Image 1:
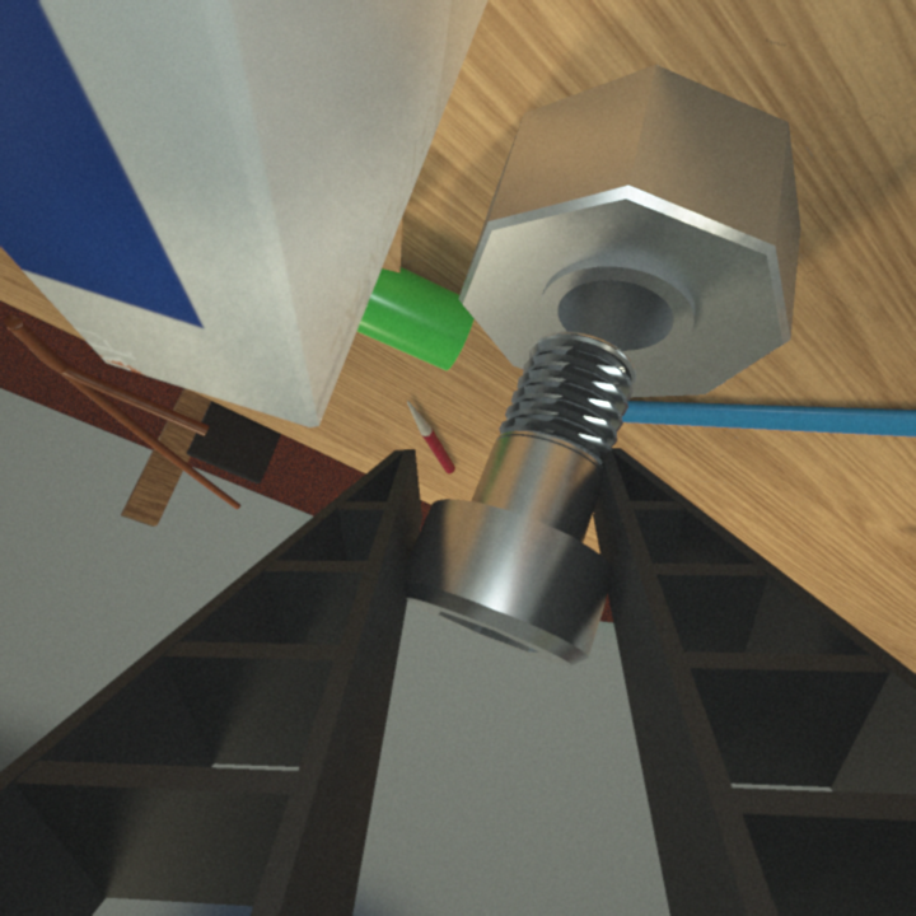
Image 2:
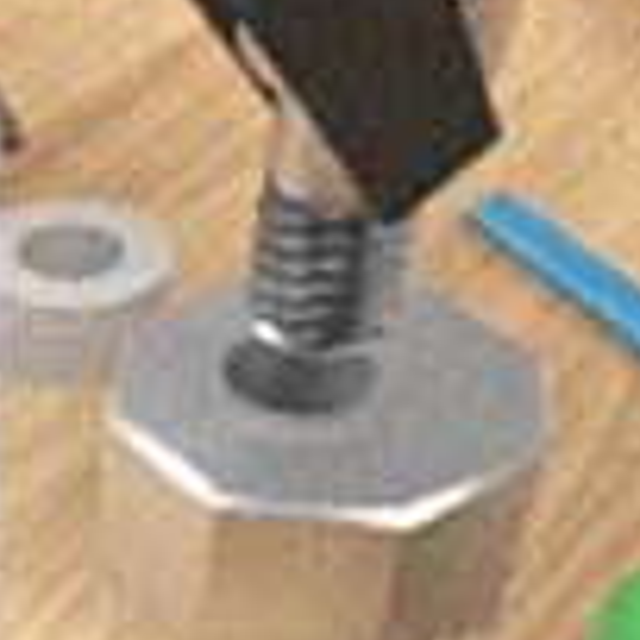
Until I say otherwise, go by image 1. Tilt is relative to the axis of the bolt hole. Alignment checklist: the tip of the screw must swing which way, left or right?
left
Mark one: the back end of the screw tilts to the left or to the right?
left
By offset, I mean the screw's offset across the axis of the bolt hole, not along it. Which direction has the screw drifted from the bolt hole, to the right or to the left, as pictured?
It has drifted to the left.
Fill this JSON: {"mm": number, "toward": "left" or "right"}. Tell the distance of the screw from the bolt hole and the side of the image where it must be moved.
{"mm": 4, "toward": "right"}
